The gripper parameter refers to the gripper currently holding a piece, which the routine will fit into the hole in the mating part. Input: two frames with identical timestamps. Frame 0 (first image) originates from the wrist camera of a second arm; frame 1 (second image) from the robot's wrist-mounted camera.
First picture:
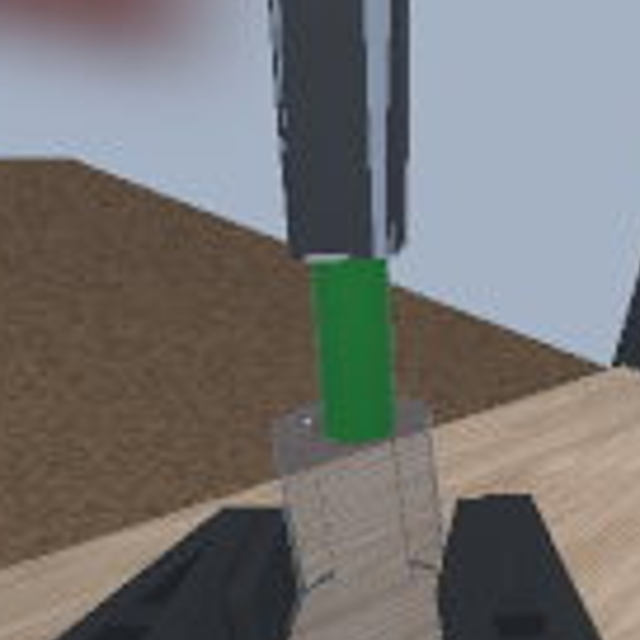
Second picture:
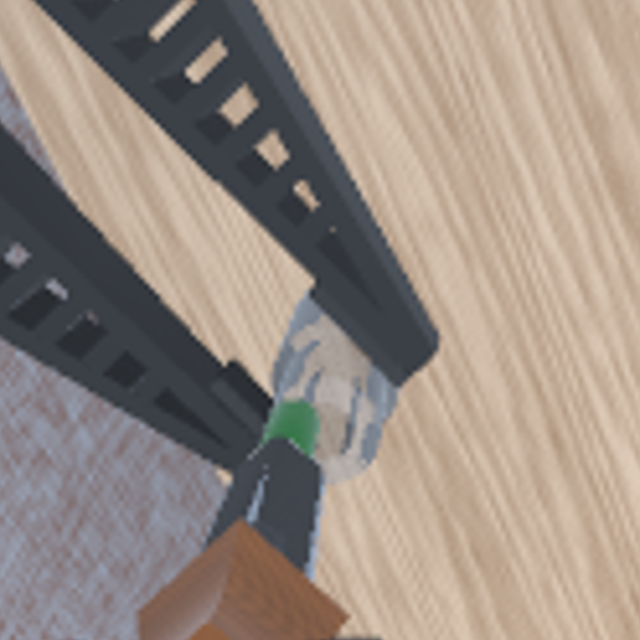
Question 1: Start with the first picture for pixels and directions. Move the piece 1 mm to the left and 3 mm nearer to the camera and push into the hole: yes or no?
No. That move goes the wrong way. Swing the piece's back end 4° to the left, pivoting on its tip. Move the piece 1 mm to the left and 3 mm further from the camera. Then guide it straight in.

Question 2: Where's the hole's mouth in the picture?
(349, 420)

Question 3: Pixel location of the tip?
(359, 430)

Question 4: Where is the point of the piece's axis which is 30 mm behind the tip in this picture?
(341, 20)

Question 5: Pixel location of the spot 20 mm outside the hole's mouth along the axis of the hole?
(317, 162)

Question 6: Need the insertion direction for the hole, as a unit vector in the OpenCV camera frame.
[0.06, 0.95, 0.32]

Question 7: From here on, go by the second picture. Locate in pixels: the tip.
(295, 421)

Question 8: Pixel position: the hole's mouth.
(324, 432)

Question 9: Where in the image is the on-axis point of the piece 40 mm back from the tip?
(240, 620)

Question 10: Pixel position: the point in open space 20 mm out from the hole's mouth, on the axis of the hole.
(306, 506)

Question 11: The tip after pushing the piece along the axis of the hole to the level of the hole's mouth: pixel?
(295, 420)

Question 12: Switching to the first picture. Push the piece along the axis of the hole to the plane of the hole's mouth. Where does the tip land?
(360, 434)
